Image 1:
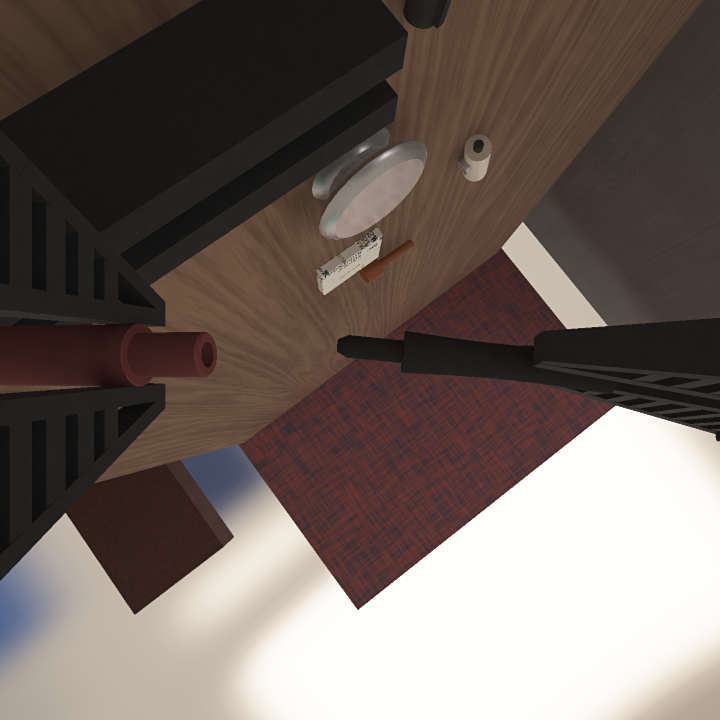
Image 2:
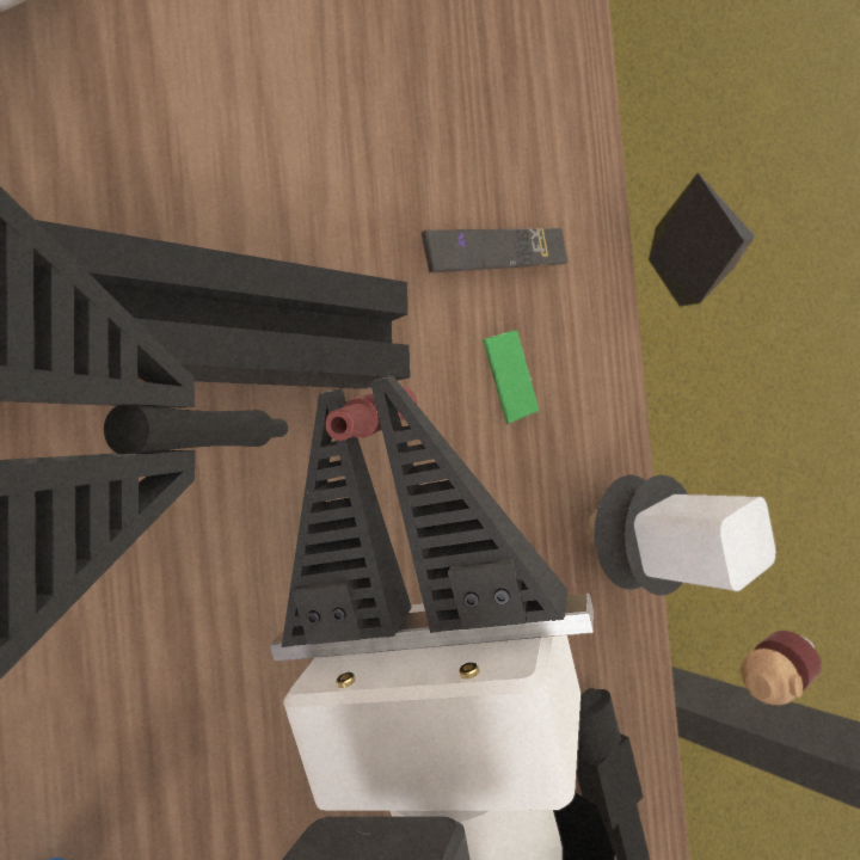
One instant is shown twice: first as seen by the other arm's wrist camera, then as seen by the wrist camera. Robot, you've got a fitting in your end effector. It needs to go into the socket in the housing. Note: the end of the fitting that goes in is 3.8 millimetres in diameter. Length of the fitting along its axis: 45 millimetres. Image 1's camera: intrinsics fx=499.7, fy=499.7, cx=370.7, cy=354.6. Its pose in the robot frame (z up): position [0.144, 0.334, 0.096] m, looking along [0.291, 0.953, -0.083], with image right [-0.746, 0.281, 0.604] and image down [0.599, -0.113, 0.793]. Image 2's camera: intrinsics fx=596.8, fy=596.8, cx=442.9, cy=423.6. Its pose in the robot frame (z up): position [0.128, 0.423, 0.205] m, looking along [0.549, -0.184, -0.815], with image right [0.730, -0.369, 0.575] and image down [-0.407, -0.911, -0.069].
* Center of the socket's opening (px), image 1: [207, 354]
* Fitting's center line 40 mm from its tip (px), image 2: [151, 429]
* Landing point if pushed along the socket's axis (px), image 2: [330, 413]
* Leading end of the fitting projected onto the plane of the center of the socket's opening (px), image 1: [216, 346]

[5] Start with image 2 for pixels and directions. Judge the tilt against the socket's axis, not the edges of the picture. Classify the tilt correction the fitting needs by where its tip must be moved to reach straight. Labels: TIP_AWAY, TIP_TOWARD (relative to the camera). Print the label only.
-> TIP_TOWARD

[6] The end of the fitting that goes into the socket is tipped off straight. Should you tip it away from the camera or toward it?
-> toward
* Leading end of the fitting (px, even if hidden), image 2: [283, 428]
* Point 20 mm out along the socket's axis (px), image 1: [325, 353]
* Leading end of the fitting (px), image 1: [337, 345]

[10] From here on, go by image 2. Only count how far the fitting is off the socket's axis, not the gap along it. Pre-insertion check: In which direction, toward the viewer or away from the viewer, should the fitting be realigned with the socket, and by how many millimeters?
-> Toward the viewer, 1.1 mm

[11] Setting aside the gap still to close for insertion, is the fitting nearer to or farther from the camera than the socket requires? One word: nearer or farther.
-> farther

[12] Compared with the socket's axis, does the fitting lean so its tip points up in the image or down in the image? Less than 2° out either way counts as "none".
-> Down

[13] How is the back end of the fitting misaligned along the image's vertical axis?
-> Tilted up
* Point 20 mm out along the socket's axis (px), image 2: [296, 440]
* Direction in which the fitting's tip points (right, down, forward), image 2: [0.20, 0.00, 0.98]
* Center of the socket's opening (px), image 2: [338, 425]
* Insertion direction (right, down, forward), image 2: [0.27, -0.16, 0.95]
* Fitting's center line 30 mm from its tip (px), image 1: [518, 363]

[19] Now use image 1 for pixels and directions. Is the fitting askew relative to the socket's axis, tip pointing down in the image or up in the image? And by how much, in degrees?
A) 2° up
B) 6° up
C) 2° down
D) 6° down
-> B

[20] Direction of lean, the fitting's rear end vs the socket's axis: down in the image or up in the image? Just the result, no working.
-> Down
